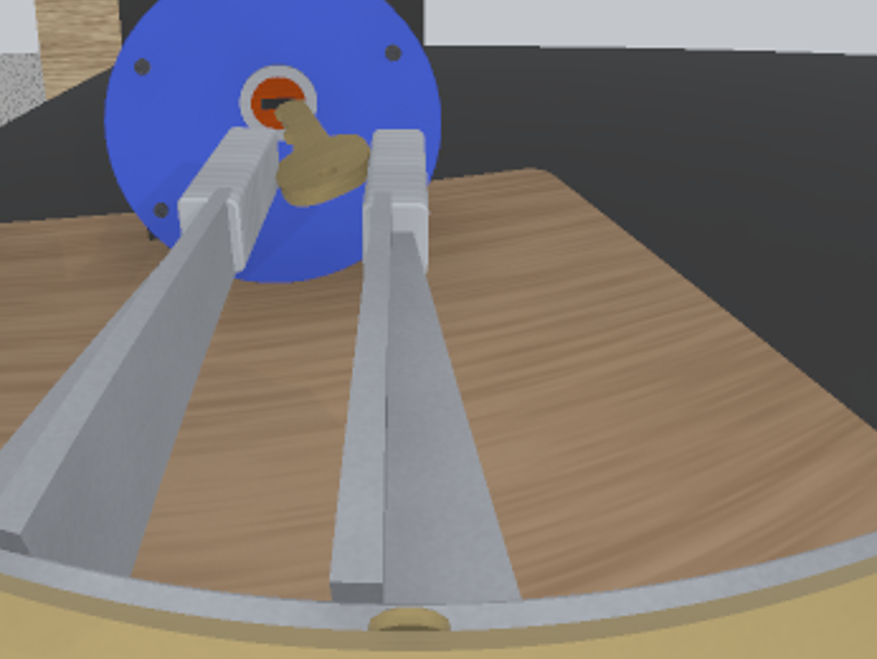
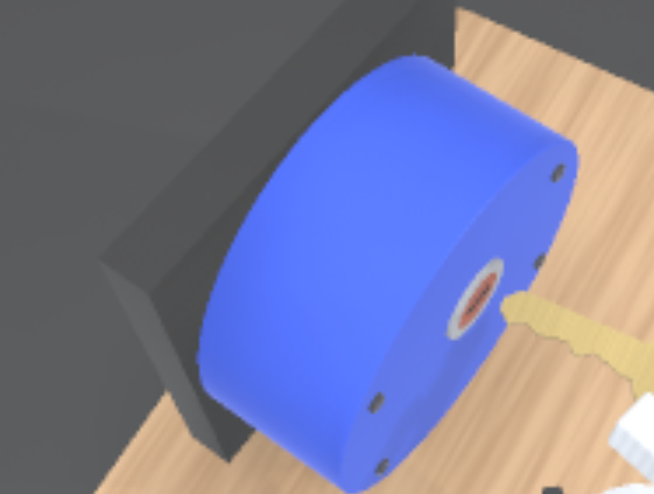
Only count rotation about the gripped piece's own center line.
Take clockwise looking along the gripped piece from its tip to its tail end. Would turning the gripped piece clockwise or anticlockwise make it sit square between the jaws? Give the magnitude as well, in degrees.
18° anticlockwise
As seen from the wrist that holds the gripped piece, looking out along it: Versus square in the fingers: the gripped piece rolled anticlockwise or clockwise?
Anticlockwise
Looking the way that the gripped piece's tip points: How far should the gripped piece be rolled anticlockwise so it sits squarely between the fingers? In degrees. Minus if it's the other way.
-18
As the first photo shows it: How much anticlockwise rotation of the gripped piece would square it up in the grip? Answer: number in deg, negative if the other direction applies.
-18
